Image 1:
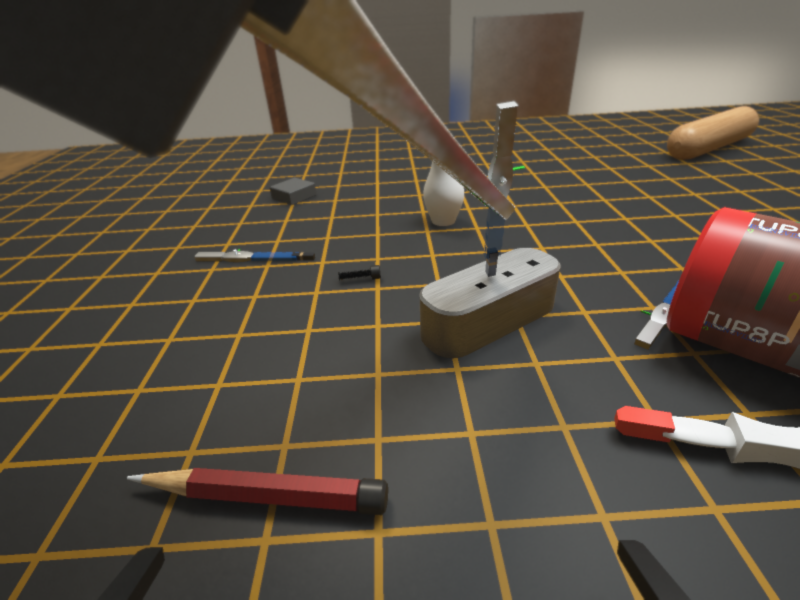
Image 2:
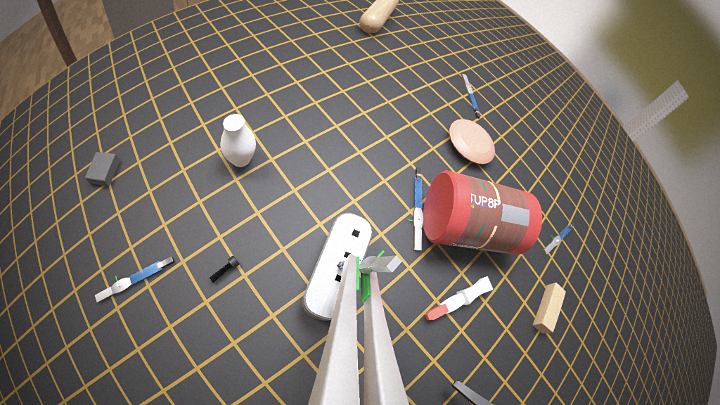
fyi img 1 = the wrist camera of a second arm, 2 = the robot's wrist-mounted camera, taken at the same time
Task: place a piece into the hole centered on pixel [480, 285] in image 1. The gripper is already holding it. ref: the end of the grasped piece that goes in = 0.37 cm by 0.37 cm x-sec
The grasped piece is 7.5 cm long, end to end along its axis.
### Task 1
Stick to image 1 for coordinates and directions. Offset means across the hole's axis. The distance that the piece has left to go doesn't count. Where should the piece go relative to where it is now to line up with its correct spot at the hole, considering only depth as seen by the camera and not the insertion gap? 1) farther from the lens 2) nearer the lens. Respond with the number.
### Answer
2

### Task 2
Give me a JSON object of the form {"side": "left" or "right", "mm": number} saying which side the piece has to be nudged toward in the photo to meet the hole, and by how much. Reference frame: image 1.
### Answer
{"side": "left", "mm": 3.8}

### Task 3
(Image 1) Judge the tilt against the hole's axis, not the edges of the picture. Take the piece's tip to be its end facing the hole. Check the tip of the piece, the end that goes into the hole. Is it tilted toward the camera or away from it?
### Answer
Away from it
